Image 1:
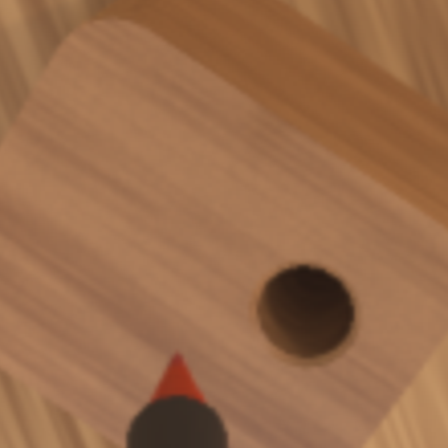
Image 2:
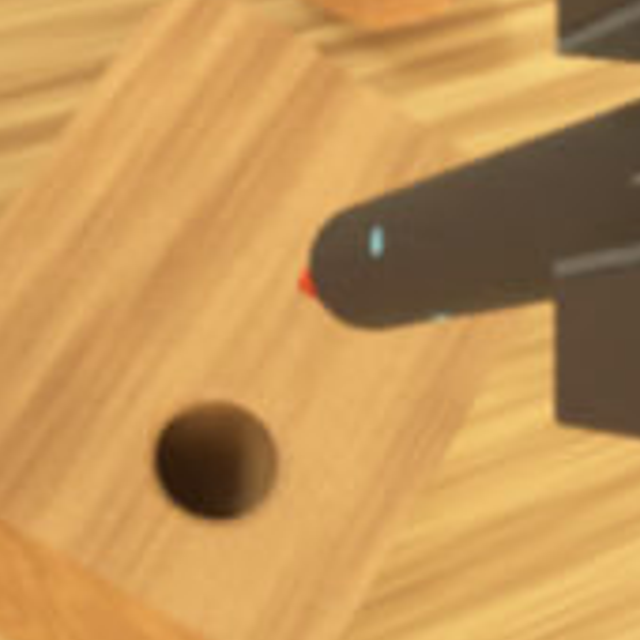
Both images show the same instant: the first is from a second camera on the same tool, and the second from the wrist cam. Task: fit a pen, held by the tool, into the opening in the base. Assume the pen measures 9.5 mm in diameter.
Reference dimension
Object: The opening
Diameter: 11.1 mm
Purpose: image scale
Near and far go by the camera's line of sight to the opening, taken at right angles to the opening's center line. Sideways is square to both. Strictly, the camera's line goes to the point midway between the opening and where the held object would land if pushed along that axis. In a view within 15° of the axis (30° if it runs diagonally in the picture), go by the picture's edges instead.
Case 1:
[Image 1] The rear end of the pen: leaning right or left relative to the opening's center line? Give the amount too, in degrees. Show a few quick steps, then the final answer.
Leading end at (177, 357)
20 mm back along its center line: (177, 438)
If it were straight, that would be at (136, 431)
The difference has a component of 40.3 px right
At about 10.78 px/mm, that's 40.3 / 10.78 = 3.7 mm
Its rear end leans asin(3.7 / 20) = 11° that way, so its leading end points left
So: Right, 11 deg
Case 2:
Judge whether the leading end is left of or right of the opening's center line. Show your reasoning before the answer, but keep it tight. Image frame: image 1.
Leading end at (177, 357), opening at (304, 314)
Gap along the axis ≈ 21.4 mm
Pushed straight in, it lands at (213, 292)
Its miss has a component of 91.7 px left
Scale that way ≈ 8.81 px/mm
Offset = 91.7 / 8.81 = 10.4 mm
So: Left
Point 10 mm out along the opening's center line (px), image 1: (292, 344)
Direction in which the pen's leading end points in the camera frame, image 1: [-0.01, -0.38, 0.92]
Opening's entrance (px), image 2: (219, 458)
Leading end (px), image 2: (302, 285)
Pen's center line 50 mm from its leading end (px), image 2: (501, 232)
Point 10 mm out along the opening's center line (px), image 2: (247, 437)
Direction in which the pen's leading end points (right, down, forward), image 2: [-0.47, 0.01, 0.88]
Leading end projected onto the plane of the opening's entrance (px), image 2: (238, 345)
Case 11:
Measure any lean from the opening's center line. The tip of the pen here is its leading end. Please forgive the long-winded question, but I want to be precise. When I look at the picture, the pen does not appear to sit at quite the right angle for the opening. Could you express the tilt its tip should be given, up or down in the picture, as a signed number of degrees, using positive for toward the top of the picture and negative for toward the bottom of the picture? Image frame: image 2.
-11°
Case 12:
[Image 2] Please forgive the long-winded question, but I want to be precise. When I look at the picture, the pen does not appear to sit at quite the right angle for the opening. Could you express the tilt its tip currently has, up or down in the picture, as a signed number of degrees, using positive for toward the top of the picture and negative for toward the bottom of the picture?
+11°
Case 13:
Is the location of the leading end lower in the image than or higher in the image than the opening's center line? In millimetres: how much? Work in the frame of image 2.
Higher, 10.6 mm
